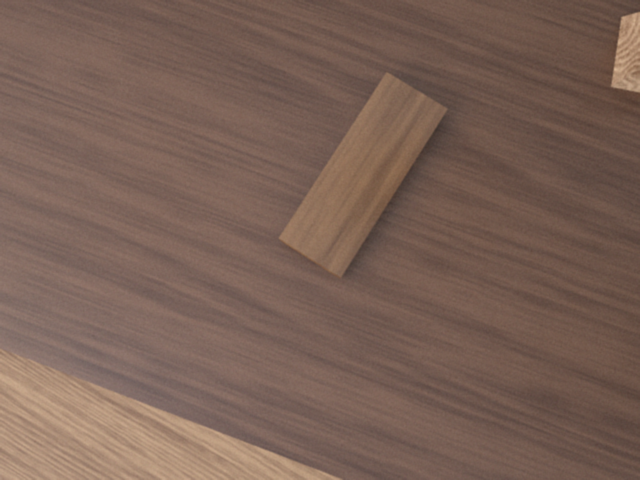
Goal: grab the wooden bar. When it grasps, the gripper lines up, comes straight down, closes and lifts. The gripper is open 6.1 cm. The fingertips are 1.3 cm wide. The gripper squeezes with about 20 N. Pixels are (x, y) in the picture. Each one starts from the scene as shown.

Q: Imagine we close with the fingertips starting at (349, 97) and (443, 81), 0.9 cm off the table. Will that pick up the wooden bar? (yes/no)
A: no

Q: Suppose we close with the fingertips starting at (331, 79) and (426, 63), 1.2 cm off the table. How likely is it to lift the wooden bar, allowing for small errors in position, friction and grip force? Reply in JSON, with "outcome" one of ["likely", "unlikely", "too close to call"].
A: {"outcome": "unlikely"}

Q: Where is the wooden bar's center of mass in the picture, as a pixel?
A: (363, 175)

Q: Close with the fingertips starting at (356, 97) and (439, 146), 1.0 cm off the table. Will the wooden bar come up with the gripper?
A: Yes

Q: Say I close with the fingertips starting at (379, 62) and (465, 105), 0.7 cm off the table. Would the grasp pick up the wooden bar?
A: No

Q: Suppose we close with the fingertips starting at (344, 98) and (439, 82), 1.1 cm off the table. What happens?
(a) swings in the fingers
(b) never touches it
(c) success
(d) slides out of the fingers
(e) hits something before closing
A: d

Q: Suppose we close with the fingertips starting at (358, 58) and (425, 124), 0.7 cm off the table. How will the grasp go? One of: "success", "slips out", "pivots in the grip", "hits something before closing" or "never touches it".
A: hits something before closing

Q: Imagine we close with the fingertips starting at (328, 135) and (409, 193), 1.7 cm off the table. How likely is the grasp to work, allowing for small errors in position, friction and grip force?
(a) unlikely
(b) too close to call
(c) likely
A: a

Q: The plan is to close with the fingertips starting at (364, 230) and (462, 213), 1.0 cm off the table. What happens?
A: A finger hits the wooden bar on the way in.

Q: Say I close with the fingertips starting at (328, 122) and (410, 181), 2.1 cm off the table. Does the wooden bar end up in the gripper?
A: No
